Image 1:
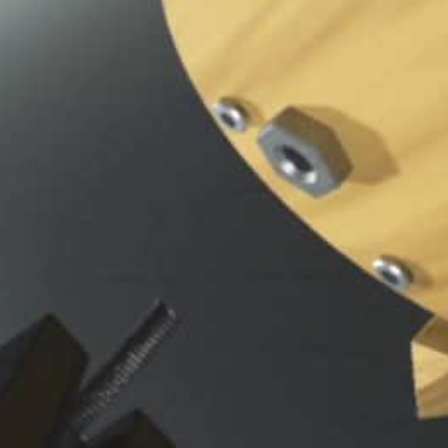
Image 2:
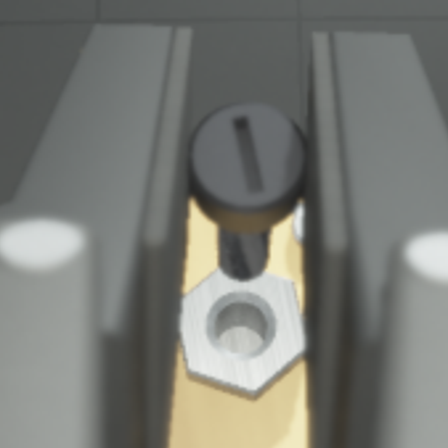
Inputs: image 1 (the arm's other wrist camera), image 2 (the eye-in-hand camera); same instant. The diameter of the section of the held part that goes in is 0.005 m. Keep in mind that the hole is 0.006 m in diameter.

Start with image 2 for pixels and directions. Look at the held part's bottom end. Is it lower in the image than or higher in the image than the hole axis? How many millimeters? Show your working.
Tip at (243, 257), hole at (241, 325)
Gap along the axis ≈ 29.9 mm
Pushed straight in, it lands at (241, 329)
Its miss has a component of 4.0 px toward the bottom of the picture
Scale that way ≈ 8.72 px/mm
Offset = 4.0 / 8.72 = 0.5 mm
So: Lower, 0.5 mm
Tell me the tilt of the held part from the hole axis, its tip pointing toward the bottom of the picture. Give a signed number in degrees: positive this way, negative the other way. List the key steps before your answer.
Tip at (243, 257)
20 mm back along its center line: (247, 176)
If it were straight, that would be at (245, 190)
The difference has a component of 13.9 px toward the top of the picture
At about 11.89 px/mm, that's 13.9 / 11.89 = 1.2 mm
Its tail end leans asin(1.2 / 20) = 3° that way, so its tip points toward the bottom of the picture
So: 3
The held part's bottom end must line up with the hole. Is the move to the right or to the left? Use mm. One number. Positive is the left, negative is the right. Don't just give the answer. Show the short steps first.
Tip at (243, 257), hole at (241, 325)
Gap along the axis ≈ 29.9 mm
Pushed straight in, it lands at (241, 329)
Its miss has a component of 0.0 px to the right
Scale that way ≈ 9.01 px/mm
Offset = 0.0 / 9.01 = 0.0 mm
So: 0.0
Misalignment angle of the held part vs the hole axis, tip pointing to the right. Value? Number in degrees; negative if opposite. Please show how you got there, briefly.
Tip at (243, 257)
20 mm back along its center line: (247, 176)
If it were straight, that would be at (245, 190)
The difference has a component of 1.7 px to the right
At about 12.61 px/mm, that's 1.7 / 12.61 = 0.1 mm
Its tail end leans asin(0.1 / 20) = 0° that way
So: 0
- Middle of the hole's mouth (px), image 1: (294, 163)
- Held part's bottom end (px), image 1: (169, 311)
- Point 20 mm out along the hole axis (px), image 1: (212, 259)
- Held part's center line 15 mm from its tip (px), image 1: (92, 397)
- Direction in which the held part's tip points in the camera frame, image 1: [0.65, -0.63, 0.44]
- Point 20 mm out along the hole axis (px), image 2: (242, 280)
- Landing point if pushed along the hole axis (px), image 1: (295, 163)
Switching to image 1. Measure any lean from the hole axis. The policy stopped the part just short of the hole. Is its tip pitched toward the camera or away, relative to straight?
Its tip is pitched toward the camera.
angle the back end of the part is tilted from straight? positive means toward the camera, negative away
-3°
